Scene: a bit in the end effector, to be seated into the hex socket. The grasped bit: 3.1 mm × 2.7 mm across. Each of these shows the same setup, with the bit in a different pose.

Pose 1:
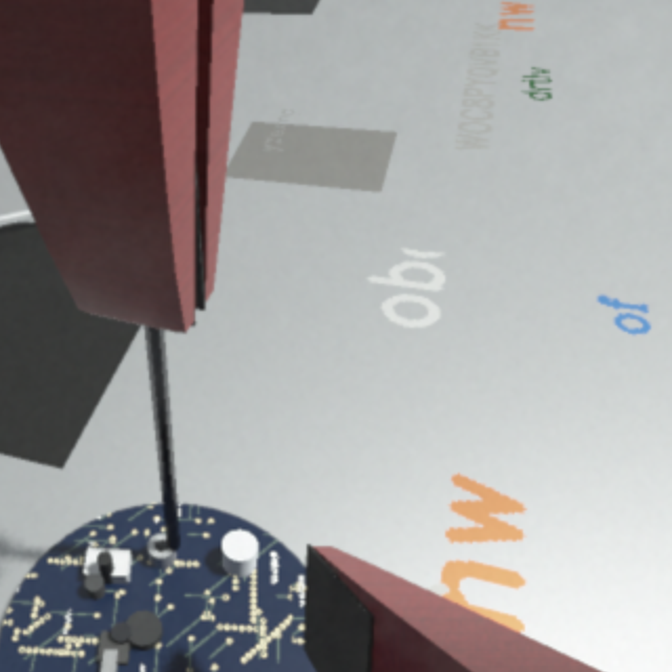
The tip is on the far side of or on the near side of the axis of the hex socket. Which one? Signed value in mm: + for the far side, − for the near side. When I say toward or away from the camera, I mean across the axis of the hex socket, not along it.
-0.5
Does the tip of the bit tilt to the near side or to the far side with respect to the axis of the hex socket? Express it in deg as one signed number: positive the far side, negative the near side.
0.0
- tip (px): (173, 546)
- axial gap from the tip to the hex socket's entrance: 0.2 mm

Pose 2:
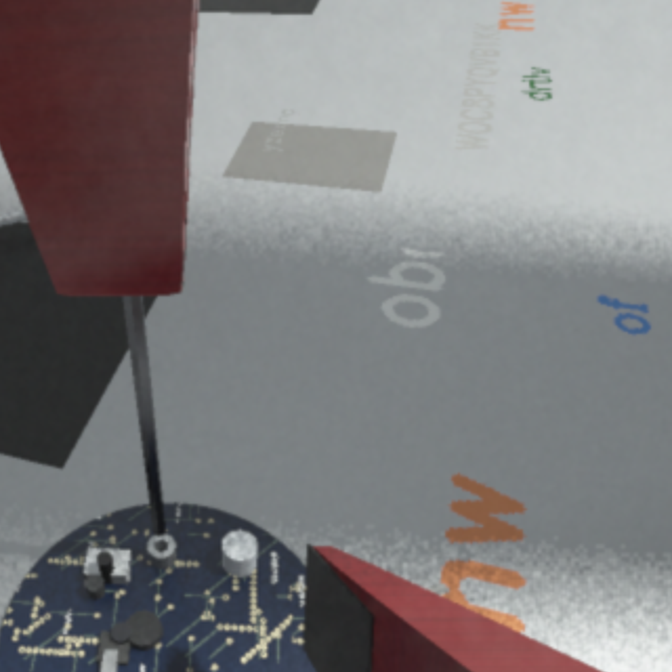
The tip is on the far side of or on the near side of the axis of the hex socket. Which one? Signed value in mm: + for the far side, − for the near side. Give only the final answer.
0.0
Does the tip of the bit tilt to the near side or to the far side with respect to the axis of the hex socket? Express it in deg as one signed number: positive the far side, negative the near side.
0.0
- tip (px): (159, 531)
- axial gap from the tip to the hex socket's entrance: 5.5 mm

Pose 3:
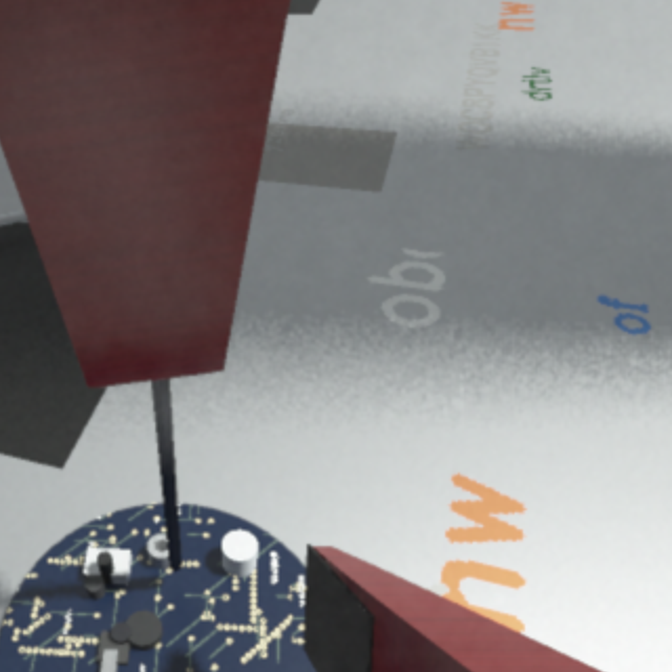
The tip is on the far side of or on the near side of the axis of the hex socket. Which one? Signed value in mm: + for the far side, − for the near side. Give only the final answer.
-7.0
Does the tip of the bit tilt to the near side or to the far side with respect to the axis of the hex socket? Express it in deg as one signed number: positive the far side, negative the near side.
5.6
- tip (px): (175, 565)
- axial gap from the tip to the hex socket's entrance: 2.8 mm

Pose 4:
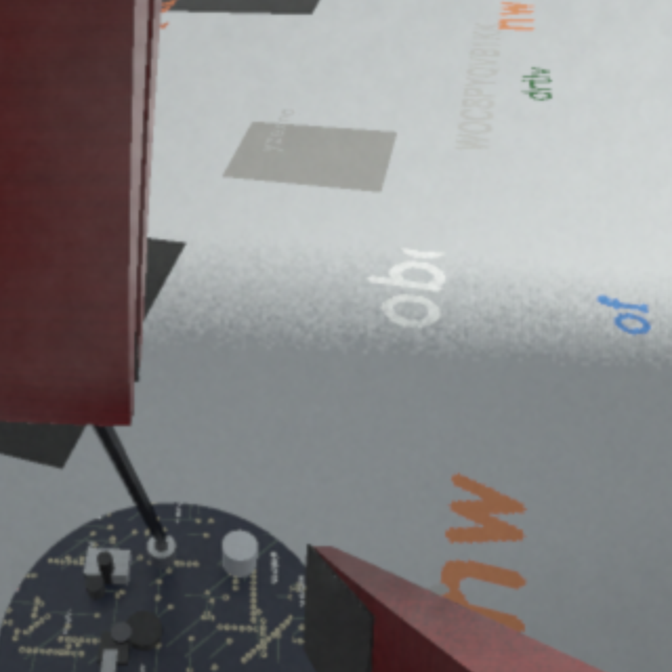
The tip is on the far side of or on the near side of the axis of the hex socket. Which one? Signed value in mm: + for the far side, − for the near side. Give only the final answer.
-0.1
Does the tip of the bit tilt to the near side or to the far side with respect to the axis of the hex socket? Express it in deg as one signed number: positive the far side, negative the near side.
13.8
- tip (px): (161, 538)
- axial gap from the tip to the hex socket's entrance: 2.9 mm

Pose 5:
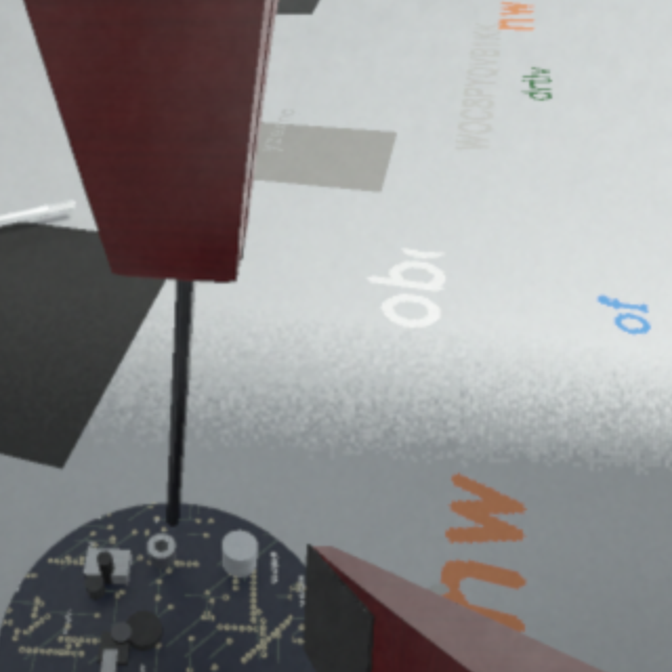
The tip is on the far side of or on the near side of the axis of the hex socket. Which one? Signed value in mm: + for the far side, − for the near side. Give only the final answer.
1.3
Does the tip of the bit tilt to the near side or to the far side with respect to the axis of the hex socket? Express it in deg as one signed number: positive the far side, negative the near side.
0.7
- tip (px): (172, 522)
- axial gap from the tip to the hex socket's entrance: 6.9 mm

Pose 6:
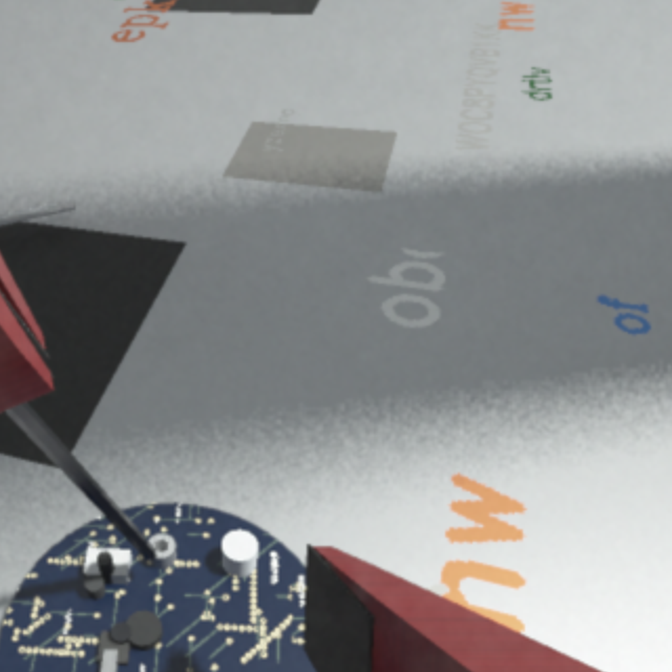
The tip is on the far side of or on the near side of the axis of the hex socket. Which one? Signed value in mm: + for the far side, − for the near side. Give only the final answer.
-4.7
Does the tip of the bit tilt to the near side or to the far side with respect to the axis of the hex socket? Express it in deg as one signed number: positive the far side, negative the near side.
9.5
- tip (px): (150, 554)
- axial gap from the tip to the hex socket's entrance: 4.6 mm
